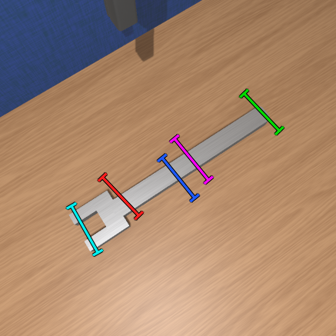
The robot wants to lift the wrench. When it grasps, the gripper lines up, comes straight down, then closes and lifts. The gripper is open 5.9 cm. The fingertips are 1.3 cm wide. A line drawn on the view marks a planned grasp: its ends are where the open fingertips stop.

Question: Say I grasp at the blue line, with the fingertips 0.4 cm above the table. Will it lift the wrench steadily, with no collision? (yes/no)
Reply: yes
